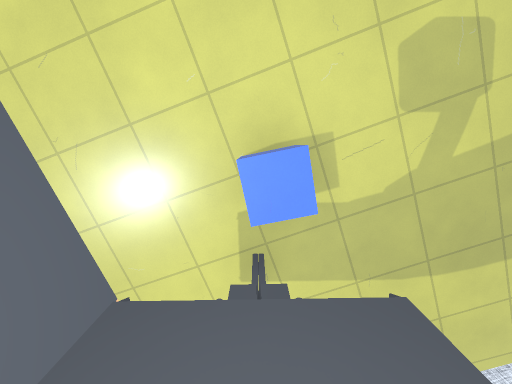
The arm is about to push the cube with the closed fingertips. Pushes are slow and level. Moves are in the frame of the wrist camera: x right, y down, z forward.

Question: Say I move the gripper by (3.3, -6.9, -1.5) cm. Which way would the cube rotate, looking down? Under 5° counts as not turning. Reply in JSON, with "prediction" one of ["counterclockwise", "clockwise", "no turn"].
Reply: {"prediction": "counterclockwise"}

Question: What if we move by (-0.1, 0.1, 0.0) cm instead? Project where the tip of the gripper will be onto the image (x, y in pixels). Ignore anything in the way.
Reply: (257, 265)

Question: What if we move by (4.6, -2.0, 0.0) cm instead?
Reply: (320, 237)
